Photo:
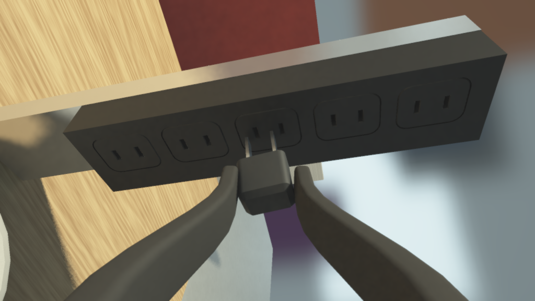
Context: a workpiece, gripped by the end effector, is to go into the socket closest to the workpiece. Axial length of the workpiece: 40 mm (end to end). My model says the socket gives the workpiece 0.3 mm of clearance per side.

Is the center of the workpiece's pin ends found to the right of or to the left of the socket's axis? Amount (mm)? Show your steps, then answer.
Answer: Tip at (260, 137), socket at (268, 131)
Gap along the axis ≈ 0.9 mm
Pushed straight in, it lands at (260, 136)
Its miss has a component of 8.6 px to the left
Scale that way ≈ 2.02 px/mm
Offset = 8.6 / 2.02 = 4.3 mm
Answer: left, 4.3 mm
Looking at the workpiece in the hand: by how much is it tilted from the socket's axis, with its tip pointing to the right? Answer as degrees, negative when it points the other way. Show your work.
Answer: Tip at (260, 137)
30 mm back along its center line: (266, 185)
If it were straight, that would be at (258, 183)
The difference has a component of 7.3 px to the right
At about 2.31 px/mm, that's 7.3 / 2.31 = 3.2 mm
Its back end leans asin(3.2 / 30) = 6° that way, so its tip points to the left
Answer: -6
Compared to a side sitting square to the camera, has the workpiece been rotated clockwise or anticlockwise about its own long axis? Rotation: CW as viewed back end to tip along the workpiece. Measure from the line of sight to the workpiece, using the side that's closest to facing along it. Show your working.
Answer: Across its tip, its midline runs from (246, 141) to (273, 134)
Square to the camera, that would run from (245, 139) to (274, 136)
So it's rolled about 9° anticlockwise
Answer: anticlockwise
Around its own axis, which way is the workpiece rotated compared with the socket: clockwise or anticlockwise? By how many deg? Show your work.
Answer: Across its tip, its midline runs from (246, 141) to (273, 134)
Matched to the socket, that would run from (246, 141) to (274, 134)
So it's rolled about 2° anticlockwise
Answer: anticlockwise, 2 degrees
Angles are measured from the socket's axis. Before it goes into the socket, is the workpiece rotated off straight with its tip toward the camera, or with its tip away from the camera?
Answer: It's rotated with its tip toward the camera.
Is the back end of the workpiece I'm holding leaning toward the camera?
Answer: No.
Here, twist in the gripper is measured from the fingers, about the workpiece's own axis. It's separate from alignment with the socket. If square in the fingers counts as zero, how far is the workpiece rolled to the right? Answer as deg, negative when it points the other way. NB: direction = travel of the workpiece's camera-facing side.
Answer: -14
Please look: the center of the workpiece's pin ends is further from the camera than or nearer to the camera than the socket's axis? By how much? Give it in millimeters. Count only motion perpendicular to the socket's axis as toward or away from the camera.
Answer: further, 3.7 mm
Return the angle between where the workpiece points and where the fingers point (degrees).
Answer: 25 degrees
